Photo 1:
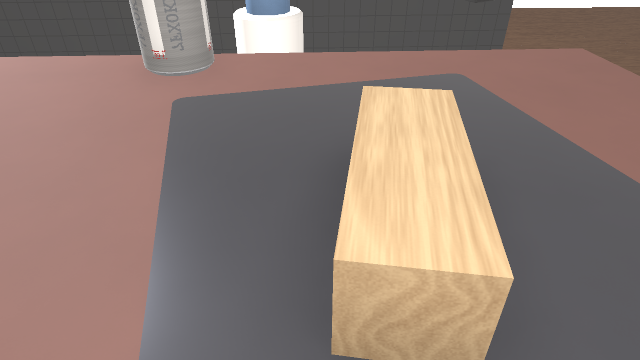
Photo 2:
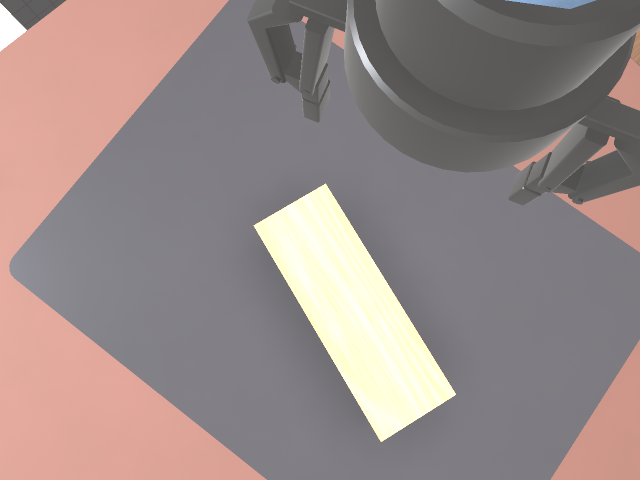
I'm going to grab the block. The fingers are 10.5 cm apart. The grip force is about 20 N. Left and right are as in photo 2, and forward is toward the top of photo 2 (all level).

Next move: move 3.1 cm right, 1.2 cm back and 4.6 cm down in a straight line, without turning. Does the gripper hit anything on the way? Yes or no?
No
